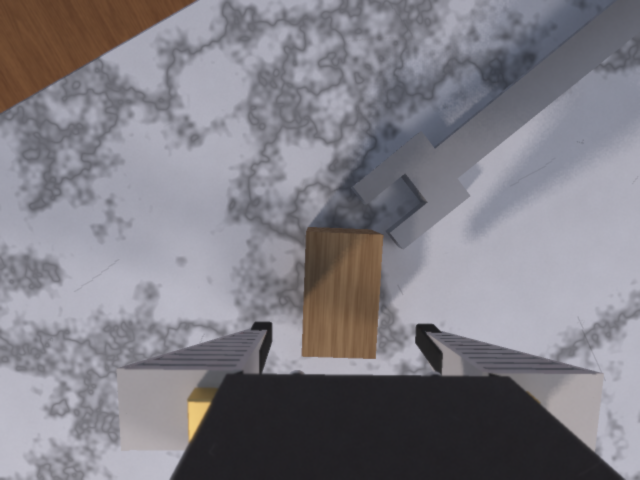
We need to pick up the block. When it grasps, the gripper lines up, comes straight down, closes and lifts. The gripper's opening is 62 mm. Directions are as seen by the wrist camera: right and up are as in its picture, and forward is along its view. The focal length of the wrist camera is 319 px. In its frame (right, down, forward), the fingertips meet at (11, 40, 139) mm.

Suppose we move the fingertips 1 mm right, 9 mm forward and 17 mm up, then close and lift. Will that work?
Yes.

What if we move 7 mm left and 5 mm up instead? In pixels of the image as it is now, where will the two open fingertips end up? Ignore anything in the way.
(255, 320) and (397, 322)
